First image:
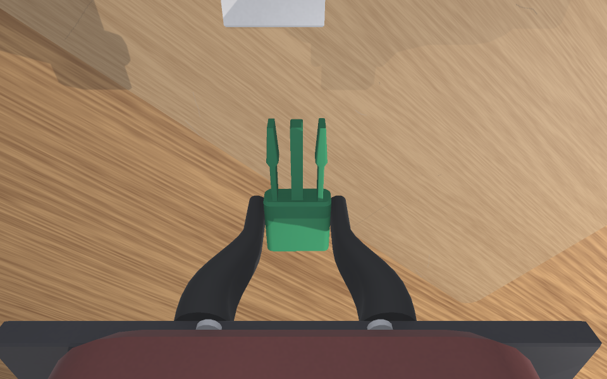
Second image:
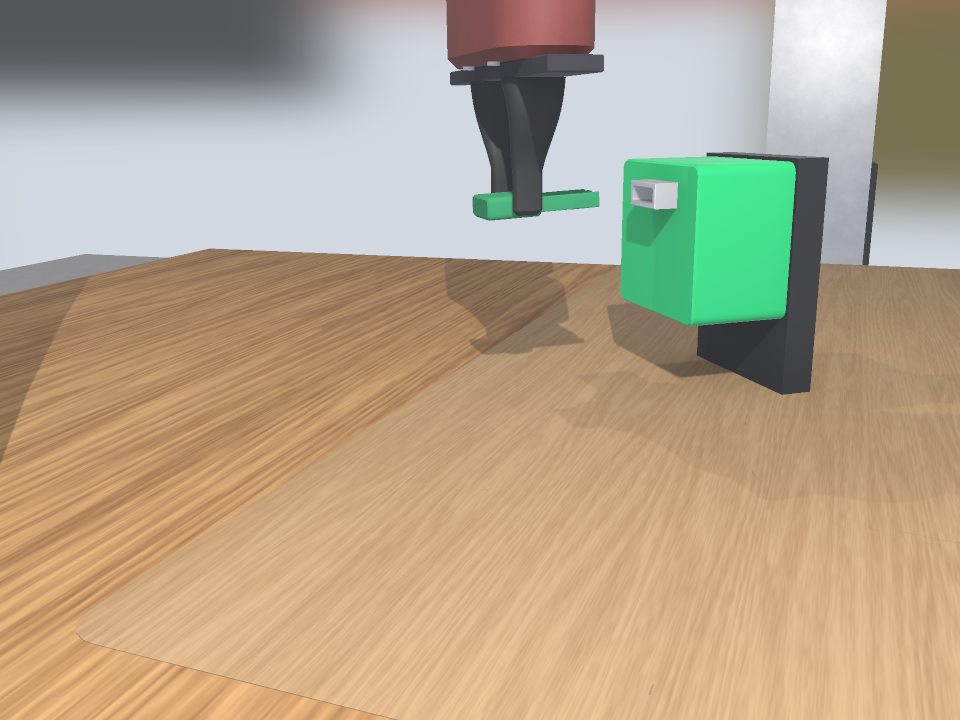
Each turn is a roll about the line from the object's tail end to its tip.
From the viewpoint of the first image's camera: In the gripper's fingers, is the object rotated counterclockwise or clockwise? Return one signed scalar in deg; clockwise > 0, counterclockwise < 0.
0
